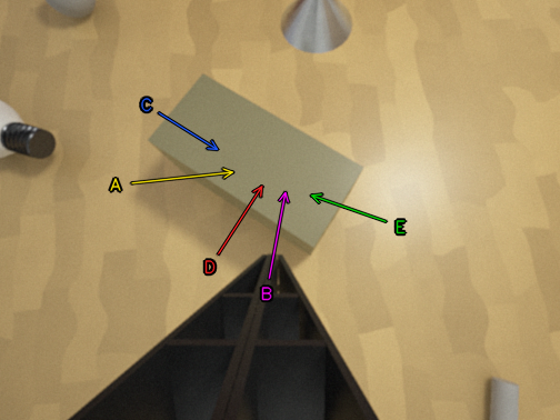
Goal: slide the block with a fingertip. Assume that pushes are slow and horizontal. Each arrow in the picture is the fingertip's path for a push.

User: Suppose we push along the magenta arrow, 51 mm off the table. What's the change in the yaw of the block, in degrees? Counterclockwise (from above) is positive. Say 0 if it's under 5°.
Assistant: 19
